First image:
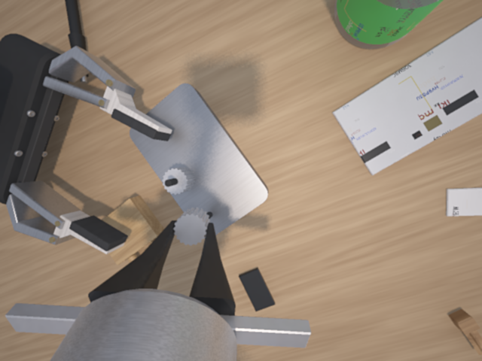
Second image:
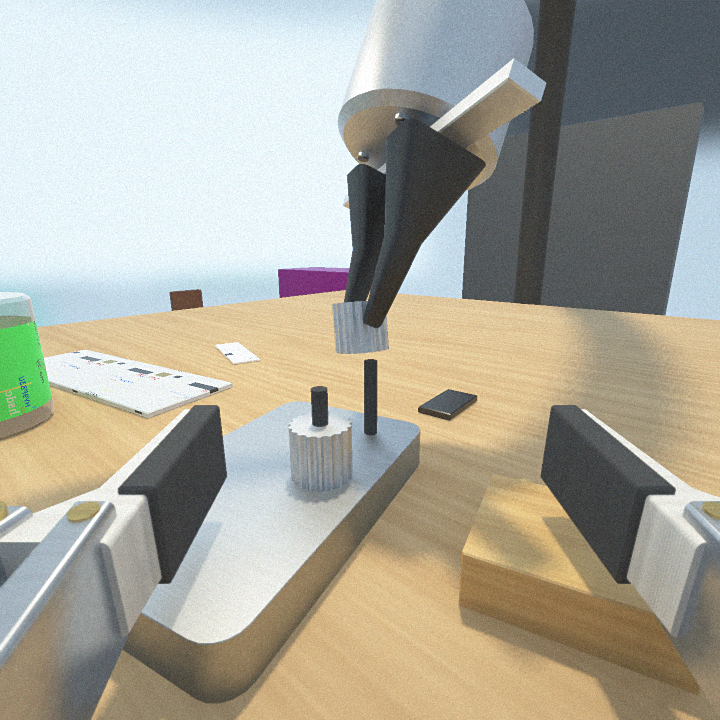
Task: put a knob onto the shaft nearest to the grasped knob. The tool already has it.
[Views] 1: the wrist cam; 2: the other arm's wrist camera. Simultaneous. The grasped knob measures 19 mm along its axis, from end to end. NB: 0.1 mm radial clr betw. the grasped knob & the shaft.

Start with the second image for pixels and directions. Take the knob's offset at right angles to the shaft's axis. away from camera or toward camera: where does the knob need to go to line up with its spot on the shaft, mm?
away from camera, 1.7 mm

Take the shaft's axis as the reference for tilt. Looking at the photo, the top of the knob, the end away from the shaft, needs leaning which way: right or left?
right

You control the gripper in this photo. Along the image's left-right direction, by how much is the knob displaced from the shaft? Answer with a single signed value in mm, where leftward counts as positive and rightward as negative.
+3.2 mm

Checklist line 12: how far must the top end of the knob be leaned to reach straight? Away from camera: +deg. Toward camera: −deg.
-8°

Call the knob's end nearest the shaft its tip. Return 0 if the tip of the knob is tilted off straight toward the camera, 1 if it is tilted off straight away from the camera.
0
